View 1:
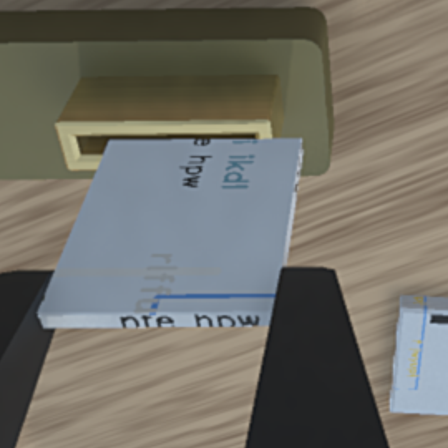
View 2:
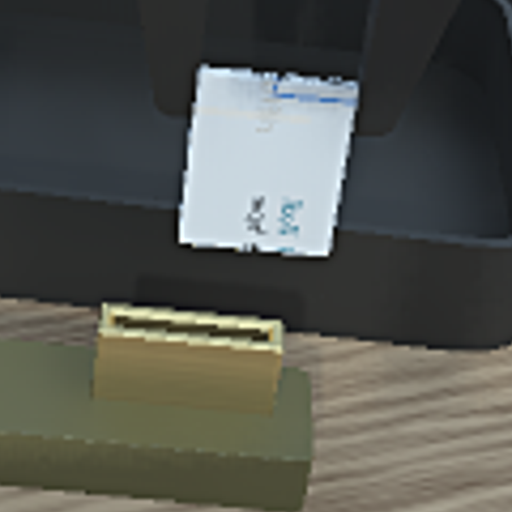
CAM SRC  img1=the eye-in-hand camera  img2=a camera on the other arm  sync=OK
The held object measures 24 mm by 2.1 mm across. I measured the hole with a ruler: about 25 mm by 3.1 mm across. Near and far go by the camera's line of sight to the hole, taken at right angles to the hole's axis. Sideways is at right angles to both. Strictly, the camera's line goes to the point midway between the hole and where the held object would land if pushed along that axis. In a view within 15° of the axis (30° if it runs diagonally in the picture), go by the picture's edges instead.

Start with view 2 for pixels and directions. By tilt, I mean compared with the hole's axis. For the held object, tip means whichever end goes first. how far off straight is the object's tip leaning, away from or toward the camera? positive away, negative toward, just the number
+2°
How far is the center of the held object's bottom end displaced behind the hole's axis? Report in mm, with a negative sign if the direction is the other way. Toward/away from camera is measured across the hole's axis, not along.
7.6
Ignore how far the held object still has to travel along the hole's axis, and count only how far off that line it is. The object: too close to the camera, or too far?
Too far
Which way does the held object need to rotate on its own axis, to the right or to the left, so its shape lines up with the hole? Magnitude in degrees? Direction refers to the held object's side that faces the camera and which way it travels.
0°
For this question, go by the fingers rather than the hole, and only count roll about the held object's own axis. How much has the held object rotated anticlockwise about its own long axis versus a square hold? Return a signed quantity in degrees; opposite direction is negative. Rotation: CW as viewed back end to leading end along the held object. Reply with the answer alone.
0
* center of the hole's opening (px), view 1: [166, 147]
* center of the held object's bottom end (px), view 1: [206, 145]
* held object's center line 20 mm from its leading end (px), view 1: [178, 246]
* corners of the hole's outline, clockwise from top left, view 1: [73, 138], [254, 136], [257, 155], [79, 157]
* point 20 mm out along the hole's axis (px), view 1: [136, 231]
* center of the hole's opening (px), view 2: [191, 325]
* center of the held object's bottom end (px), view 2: [253, 246]
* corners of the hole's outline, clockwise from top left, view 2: [114, 311], [269, 327], [269, 339], [112, 323]
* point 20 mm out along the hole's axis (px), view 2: [205, 222]
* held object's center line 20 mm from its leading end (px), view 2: [268, 143]
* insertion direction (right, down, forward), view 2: [-0.10, 0.84, 0.53]
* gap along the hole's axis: 11.6 mm
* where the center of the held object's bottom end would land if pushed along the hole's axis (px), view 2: [244, 304]
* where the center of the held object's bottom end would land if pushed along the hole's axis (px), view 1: [220, 101]
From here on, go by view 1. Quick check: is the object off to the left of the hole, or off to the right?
It's off to the right.
